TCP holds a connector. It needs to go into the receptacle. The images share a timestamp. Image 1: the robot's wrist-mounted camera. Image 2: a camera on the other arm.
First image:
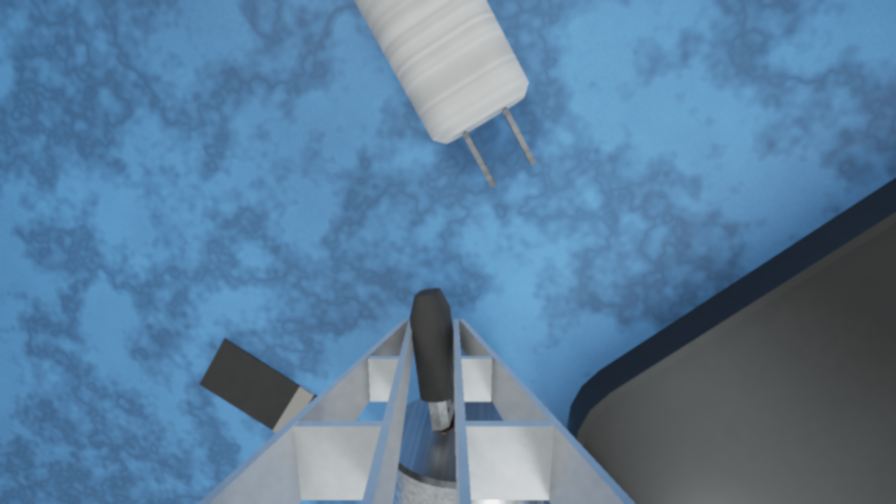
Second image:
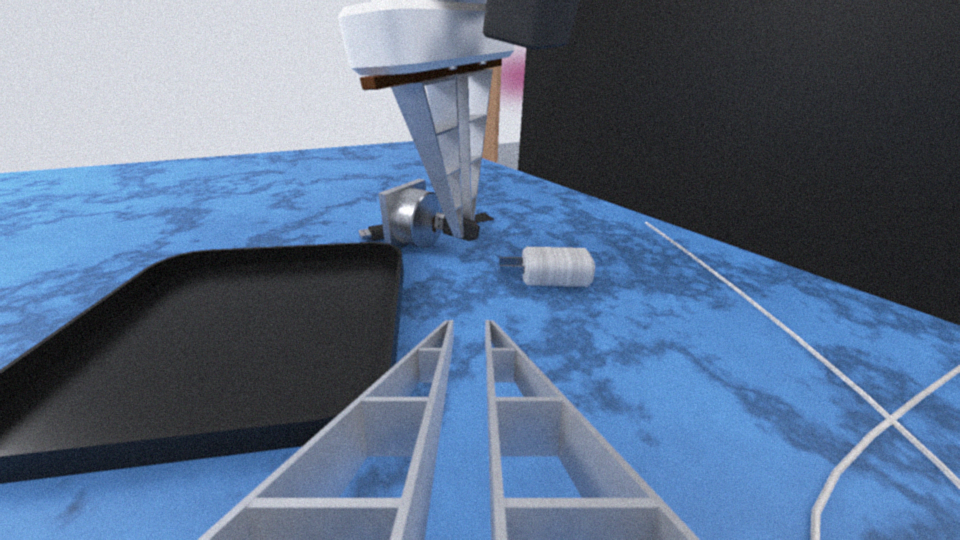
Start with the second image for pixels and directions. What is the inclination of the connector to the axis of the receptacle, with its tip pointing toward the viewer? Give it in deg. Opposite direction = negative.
8

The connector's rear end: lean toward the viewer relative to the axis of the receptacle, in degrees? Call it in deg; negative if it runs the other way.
-8

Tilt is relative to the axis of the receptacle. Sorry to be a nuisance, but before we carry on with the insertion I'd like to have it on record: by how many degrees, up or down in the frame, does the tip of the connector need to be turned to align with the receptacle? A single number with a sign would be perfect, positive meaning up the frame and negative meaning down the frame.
-3°

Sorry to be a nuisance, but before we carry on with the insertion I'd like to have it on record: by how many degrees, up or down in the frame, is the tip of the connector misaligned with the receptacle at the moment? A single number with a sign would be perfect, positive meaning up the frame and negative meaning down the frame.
+3°

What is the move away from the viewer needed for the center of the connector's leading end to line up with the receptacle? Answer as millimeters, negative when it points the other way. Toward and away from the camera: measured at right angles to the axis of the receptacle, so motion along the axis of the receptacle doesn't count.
1.7

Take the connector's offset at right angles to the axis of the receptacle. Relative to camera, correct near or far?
Far

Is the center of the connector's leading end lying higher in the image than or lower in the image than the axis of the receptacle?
higher

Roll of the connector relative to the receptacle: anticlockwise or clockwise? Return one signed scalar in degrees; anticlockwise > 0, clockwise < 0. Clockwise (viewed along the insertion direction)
-4
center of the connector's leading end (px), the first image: [444, 419]
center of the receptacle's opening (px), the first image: [446, 417]
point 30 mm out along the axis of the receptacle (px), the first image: [443, 326]
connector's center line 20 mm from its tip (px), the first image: [436, 354]
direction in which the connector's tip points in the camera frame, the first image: [0.13, 0.99, 0.09]
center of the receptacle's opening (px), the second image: [434, 224]
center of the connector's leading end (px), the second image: [435, 220]
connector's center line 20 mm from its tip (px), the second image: [457, 226]
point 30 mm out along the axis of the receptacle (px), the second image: [464, 231]
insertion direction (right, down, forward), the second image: [-0.87, -0.25, 0.42]
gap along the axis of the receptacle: 2.1 mm
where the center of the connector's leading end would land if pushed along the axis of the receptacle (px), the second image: [433, 220]
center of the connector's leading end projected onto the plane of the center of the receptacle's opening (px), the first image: [444, 425]

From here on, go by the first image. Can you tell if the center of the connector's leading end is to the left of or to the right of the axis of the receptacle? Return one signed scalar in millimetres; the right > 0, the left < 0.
-0.6
